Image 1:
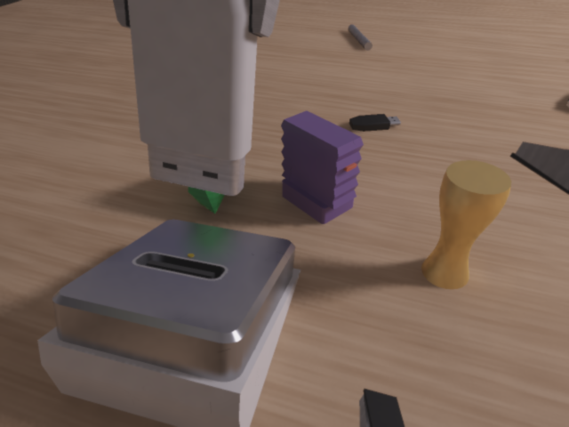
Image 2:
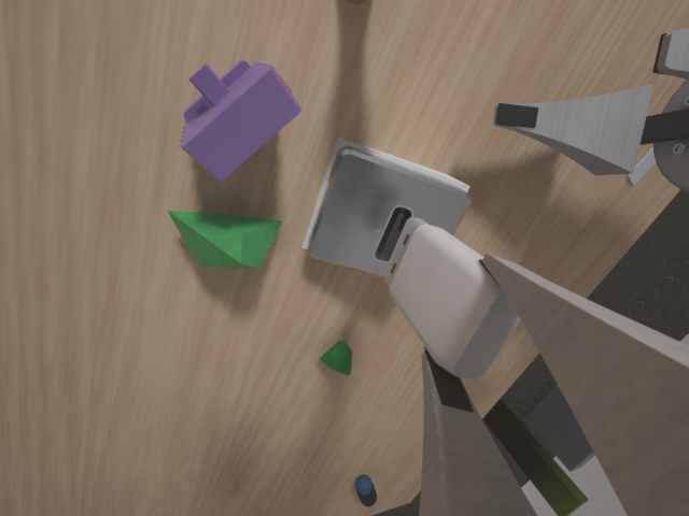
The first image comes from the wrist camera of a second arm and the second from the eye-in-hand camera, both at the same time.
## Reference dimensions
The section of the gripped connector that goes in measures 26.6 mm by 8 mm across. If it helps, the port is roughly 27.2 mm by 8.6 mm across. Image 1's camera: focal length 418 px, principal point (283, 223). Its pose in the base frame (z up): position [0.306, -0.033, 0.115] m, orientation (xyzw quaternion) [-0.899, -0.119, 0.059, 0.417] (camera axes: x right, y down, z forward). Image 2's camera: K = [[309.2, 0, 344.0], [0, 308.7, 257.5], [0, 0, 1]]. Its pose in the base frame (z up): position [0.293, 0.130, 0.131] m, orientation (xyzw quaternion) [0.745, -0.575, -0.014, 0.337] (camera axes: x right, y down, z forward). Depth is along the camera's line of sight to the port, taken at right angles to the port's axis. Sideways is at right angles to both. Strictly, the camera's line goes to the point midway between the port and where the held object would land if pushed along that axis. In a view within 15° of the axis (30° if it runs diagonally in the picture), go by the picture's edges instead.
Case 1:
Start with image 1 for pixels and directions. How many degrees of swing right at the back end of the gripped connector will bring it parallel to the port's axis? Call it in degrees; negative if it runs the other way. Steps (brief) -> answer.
Tip at (196, 181)
30 mm back along its center line: (194, 71)
If it were straight, that would be at (197, 68)
The difference has a component of 2.9 px left
At about 4.11 px/mm, that's 2.9 / 4.11 = 0.7 mm
Its back end leans asin(0.7 / 30) = 1° that way, so its tip points right
Answer: +1
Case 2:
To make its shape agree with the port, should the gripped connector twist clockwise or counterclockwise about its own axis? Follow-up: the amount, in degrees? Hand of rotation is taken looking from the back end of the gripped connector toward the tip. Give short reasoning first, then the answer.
Across its tip, its midline runs from (154, 172) to (241, 191)
Matched to the port, that would run from (154, 172) to (241, 191)
So it's rolled about 0°
Answer: 0 degrees
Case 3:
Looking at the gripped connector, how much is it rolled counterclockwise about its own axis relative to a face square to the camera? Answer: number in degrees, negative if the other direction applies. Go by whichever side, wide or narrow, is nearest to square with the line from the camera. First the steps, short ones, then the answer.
Across its tip, its midline runs from (154, 172) to (241, 191)
Square to the camera, that would run from (147, 181) to (243, 181)
So it's rolled about 26° clockwise
Answer: -26
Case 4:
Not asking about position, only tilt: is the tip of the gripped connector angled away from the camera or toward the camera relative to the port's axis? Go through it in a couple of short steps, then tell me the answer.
If it were straight, the gripped connector would be seen about 74° from end-on
It's seen about 63° from end-on
Its back end leans 74 - 63 = 11° toward the camera, so its tip points away from the camera
Answer: away
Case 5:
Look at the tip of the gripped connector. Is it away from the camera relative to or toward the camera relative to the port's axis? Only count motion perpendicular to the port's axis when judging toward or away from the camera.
away
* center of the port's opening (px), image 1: (180, 265)
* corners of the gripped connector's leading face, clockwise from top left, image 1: (146, 177), (161, 166), (246, 185), (235, 197)
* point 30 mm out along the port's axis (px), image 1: (179, 167)
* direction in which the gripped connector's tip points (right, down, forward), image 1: [-0.10, 0.84, 0.53]
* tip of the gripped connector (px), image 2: (403, 250)
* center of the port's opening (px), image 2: (392, 235)
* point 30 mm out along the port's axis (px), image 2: (408, 266)
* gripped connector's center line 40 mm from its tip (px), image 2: (465, 313)
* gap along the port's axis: 25.9 mm
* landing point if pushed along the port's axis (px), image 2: (390, 225)
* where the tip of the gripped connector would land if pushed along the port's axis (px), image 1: (196, 263)
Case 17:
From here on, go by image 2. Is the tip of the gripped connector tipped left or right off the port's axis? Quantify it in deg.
left, 10 degrees
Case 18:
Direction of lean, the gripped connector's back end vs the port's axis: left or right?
right
